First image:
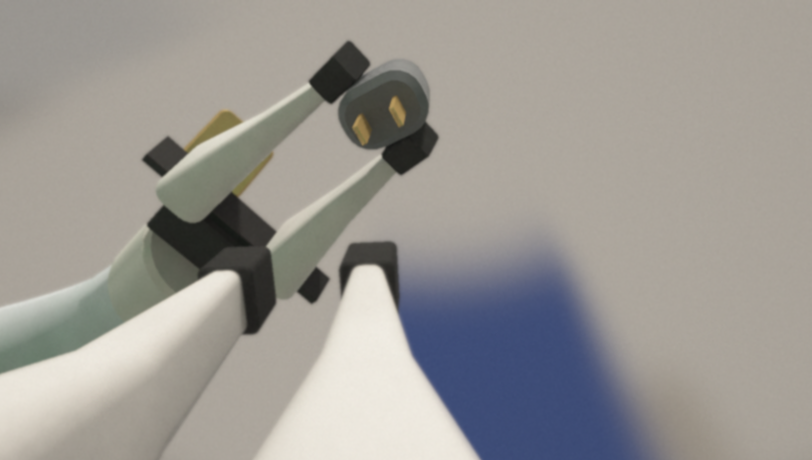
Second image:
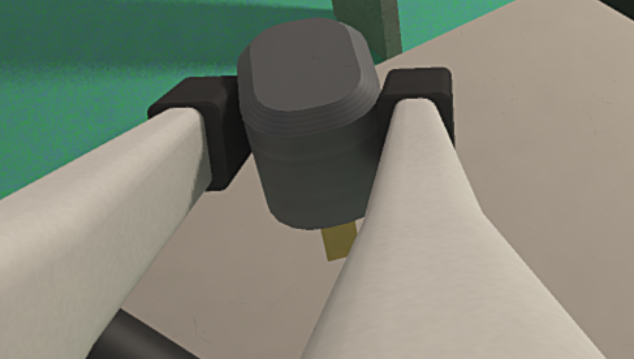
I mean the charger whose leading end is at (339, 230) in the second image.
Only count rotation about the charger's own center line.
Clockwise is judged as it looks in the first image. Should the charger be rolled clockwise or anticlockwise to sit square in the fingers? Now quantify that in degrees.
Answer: 15° anticlockwise
